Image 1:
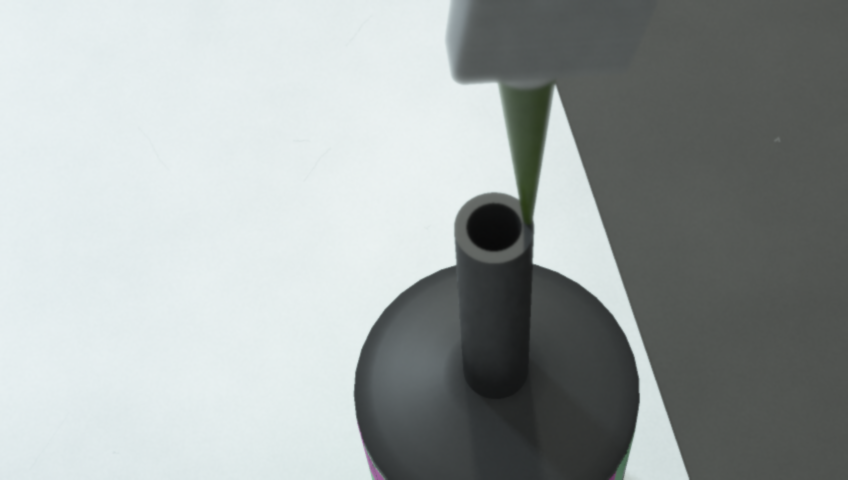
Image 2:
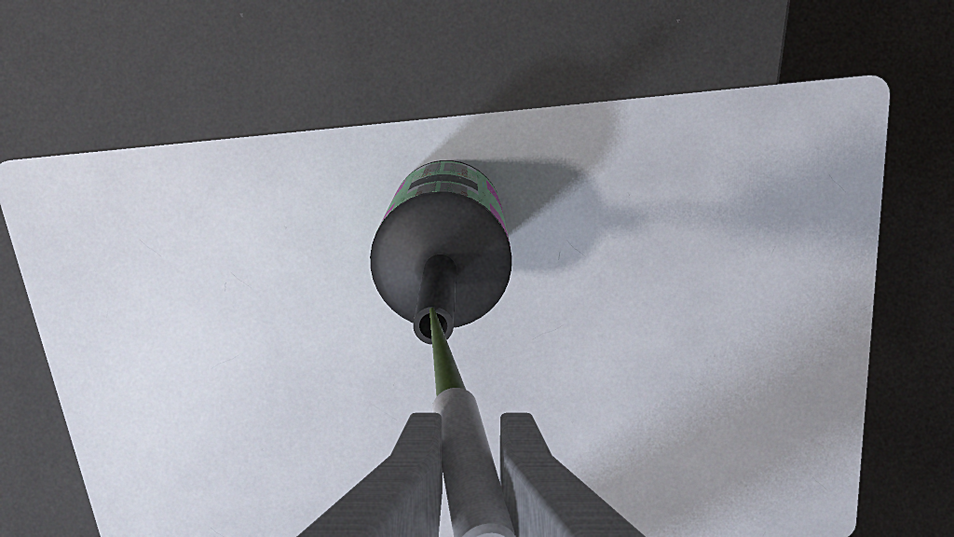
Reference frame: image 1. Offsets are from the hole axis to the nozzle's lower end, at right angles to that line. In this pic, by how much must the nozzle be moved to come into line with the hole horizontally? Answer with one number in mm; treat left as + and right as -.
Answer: +5.0 mm
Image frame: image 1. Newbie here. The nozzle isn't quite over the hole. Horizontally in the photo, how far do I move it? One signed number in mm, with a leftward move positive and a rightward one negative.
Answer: +5.0 mm
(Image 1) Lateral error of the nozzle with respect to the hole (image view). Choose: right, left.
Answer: Right
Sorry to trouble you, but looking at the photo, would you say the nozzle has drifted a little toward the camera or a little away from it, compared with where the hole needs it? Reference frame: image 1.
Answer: away
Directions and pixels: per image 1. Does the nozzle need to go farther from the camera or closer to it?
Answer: Closer to the camera, by 1.1 mm.
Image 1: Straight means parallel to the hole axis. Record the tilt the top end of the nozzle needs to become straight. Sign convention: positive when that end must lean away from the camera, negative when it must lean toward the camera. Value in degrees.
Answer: 8°
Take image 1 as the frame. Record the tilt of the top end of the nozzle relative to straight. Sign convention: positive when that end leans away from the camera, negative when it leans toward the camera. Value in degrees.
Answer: -8°
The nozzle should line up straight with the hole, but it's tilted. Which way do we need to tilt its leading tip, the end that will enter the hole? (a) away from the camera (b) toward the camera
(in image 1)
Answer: b
